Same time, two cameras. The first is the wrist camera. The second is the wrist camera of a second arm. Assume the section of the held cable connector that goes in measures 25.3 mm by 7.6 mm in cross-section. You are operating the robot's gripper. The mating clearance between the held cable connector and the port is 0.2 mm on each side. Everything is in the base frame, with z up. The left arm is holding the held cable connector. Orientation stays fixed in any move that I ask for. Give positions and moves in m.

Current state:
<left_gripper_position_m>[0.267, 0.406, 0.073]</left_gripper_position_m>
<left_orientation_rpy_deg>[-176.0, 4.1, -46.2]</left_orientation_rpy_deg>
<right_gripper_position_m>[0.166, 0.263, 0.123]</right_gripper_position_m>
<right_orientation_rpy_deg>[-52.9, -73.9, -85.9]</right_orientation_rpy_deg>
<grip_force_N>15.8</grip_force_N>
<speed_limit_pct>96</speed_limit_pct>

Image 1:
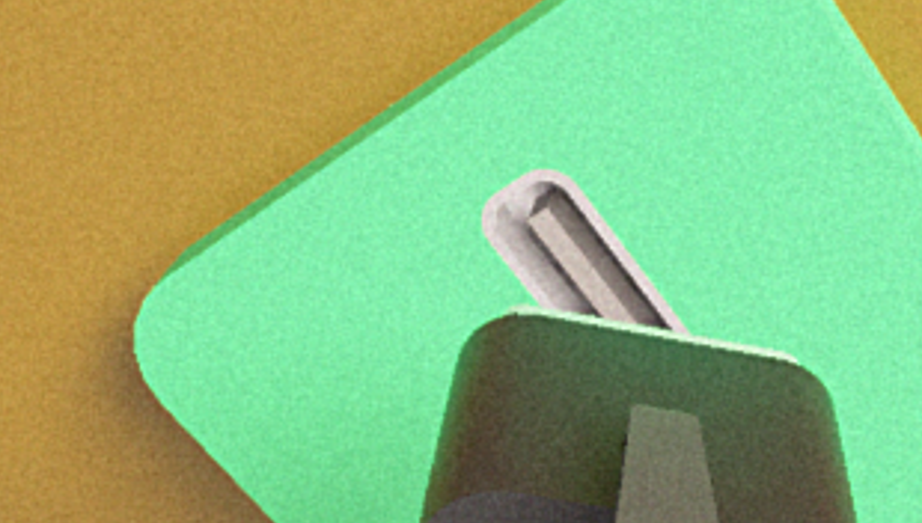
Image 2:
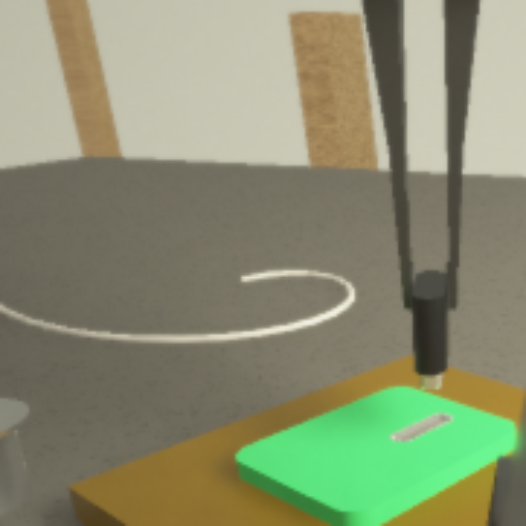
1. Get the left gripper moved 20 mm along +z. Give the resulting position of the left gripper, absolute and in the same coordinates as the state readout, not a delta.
[0.267, 0.406, 0.093]
